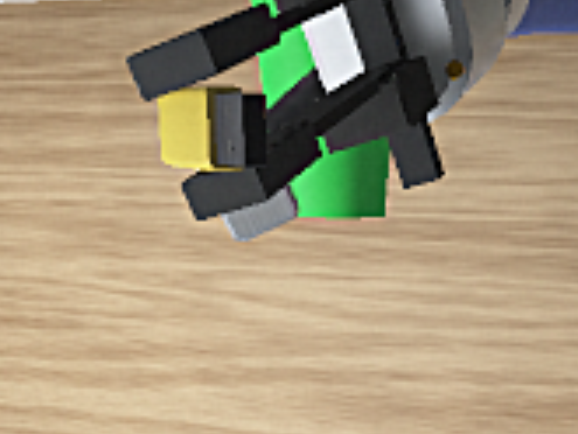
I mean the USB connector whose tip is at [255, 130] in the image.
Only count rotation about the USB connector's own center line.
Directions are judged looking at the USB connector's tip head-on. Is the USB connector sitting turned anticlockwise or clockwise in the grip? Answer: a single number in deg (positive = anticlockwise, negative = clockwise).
-22
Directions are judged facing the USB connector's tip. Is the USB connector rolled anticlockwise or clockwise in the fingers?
clockwise
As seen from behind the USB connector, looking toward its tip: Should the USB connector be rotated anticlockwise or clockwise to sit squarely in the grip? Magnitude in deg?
22° clockwise
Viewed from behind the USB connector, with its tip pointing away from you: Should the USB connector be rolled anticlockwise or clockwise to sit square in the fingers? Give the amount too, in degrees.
22° clockwise
